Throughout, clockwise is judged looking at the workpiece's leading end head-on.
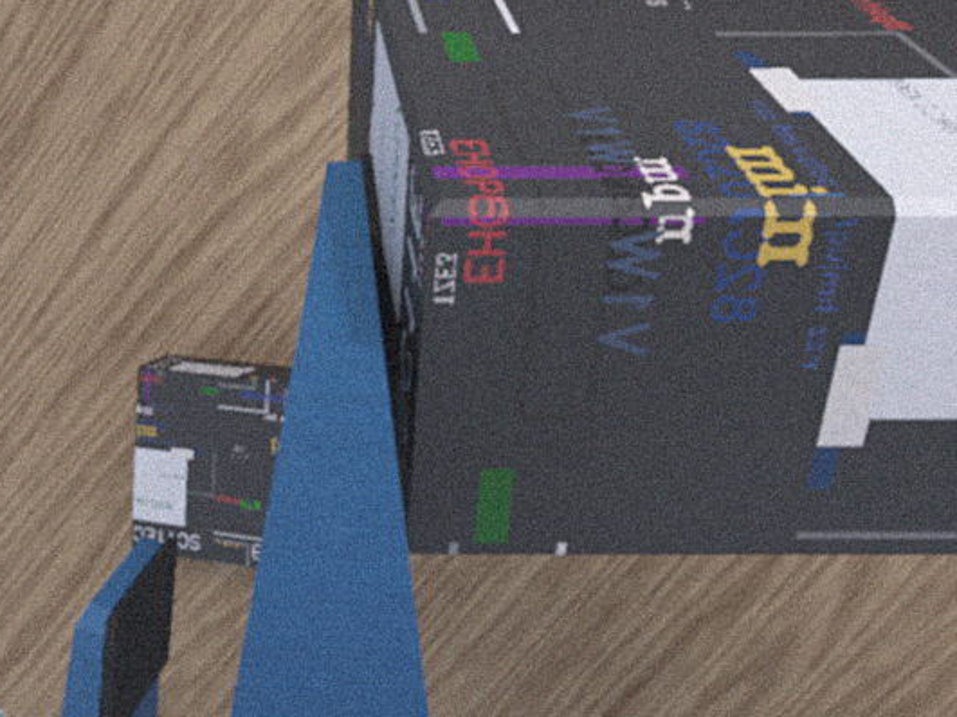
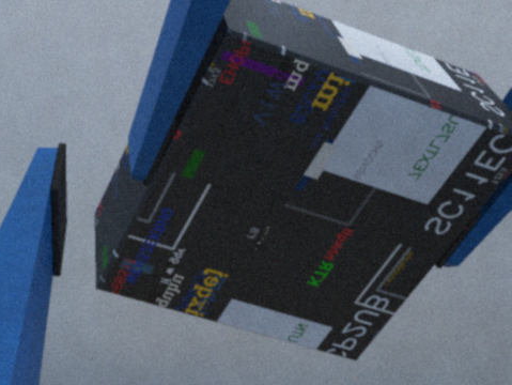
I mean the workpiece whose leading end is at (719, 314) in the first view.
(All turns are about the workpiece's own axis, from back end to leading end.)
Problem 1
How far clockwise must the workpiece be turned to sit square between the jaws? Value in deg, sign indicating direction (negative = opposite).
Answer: -1.9
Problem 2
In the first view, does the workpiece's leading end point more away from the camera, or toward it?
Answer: Away
